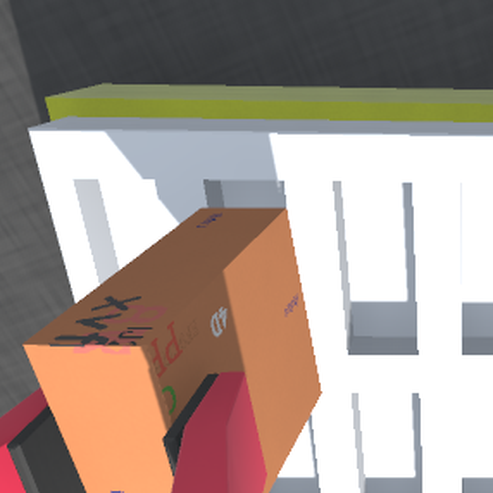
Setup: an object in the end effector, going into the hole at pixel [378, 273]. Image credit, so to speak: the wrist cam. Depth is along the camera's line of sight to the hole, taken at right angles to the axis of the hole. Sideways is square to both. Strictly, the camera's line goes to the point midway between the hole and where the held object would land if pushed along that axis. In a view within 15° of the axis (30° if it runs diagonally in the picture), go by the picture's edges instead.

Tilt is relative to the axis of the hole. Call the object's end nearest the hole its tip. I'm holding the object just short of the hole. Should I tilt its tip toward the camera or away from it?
Away from the camera.
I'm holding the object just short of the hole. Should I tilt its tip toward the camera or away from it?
Away from the camera.
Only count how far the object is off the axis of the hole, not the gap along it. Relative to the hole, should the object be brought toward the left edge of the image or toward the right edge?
It should be brought toward the right edge.
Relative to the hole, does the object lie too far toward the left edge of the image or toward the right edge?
It lies too far toward the left edge.
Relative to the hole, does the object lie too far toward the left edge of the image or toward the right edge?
It lies too far toward the left edge.
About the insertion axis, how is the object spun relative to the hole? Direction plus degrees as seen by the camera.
CCW 3°
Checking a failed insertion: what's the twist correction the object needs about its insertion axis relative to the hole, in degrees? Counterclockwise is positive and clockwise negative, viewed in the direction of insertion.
-3°
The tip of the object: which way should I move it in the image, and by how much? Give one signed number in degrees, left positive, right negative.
4°
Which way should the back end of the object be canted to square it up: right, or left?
It should be canted right.
